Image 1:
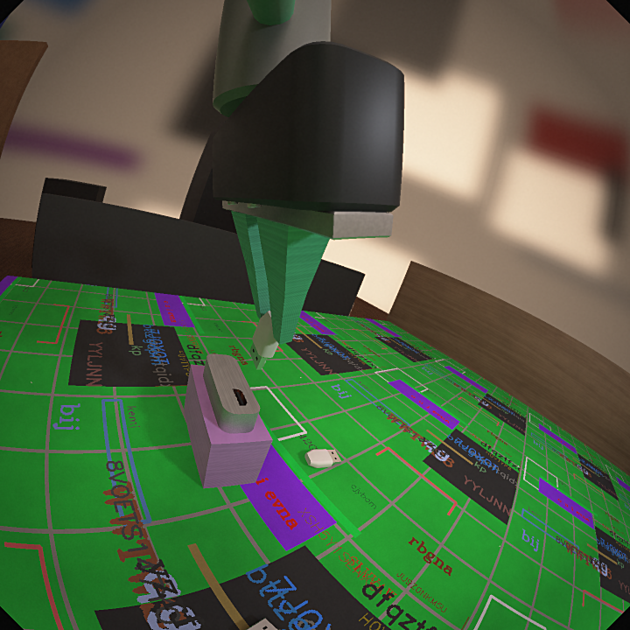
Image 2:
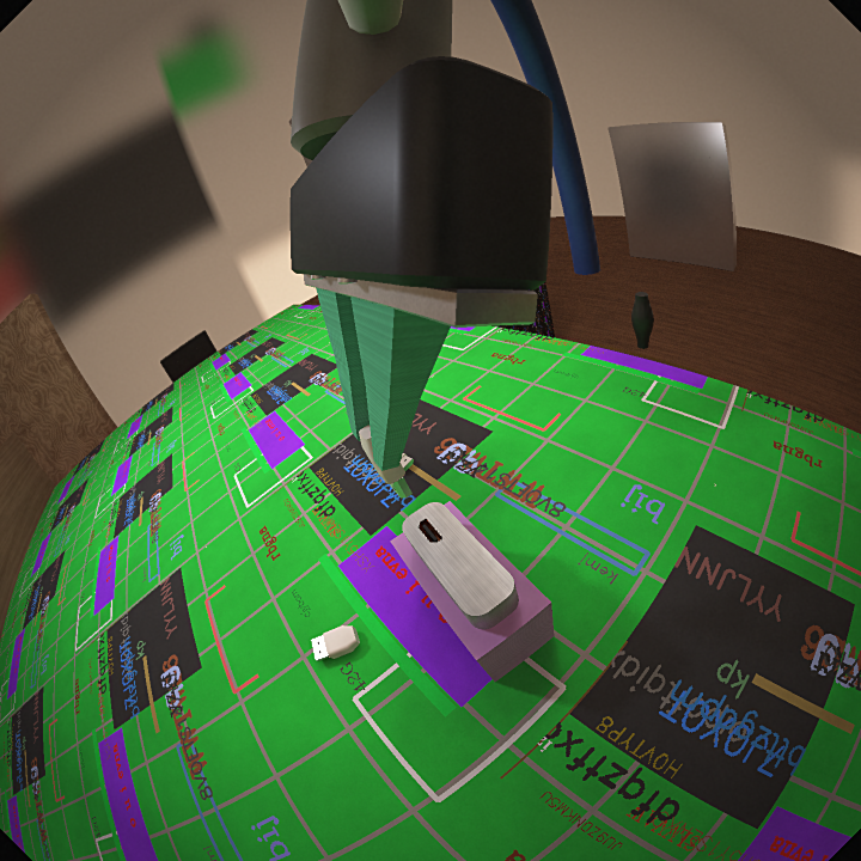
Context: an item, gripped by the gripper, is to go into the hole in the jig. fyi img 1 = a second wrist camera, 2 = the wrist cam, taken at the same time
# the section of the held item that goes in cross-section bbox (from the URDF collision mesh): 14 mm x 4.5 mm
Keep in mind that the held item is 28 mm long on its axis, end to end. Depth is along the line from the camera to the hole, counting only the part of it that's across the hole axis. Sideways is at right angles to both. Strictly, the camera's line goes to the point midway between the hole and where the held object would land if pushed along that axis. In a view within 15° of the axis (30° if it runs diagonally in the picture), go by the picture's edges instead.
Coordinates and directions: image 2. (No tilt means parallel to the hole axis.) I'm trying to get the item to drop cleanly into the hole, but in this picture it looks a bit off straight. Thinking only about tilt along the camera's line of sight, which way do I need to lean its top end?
Toward the camera
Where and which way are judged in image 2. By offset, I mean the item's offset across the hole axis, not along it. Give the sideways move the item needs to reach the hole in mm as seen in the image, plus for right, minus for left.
+2.0 mm
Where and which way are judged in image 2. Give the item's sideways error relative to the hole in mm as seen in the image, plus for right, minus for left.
-2.0 mm
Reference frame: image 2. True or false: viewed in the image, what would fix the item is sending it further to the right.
True
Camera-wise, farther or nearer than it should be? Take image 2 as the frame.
Farther
